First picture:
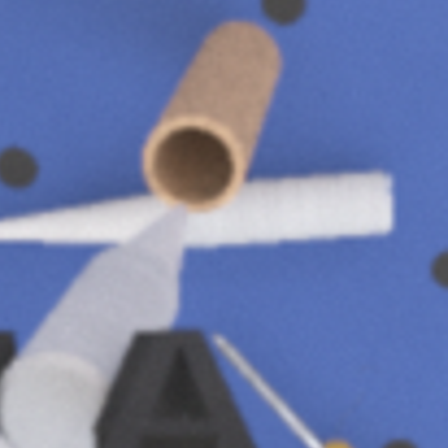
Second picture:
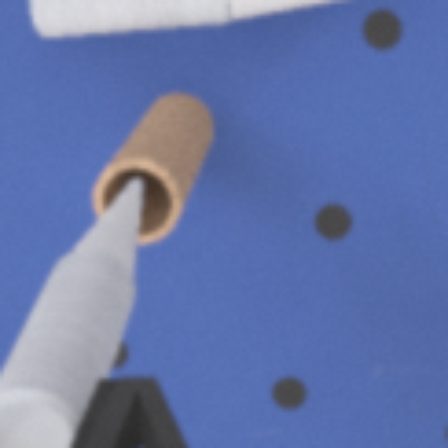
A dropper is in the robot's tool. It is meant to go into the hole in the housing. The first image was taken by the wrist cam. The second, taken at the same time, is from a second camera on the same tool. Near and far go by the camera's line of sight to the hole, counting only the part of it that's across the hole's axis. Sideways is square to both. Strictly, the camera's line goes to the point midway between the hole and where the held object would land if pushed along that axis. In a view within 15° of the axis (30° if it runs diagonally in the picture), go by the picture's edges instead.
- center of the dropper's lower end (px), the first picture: [180, 211]
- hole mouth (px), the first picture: [193, 165]
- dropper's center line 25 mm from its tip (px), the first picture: [154, 254]
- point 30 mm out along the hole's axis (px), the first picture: [163, 232]
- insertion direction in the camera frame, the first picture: [0.00, -0.41, 0.91]
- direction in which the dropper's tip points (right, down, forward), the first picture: [-0.01, -0.32, 0.95]
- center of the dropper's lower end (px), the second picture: [136, 184]
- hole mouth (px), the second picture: [137, 202]
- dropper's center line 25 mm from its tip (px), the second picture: [113, 239]
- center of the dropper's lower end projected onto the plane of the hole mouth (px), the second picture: [142, 175]
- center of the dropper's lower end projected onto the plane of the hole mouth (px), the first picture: [187, 196]

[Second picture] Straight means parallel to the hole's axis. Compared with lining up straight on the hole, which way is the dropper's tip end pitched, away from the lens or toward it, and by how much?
Toward the lens, 5.1°

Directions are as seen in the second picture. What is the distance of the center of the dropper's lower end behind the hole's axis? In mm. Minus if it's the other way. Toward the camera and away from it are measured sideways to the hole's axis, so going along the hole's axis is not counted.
-4.8

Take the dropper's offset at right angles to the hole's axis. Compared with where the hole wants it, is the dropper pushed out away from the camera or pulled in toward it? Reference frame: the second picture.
Pulled in

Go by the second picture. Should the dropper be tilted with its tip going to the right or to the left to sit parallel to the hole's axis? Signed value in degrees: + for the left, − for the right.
-2.9

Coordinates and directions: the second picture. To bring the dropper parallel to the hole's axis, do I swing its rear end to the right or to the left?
left

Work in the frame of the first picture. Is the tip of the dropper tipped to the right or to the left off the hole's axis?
right
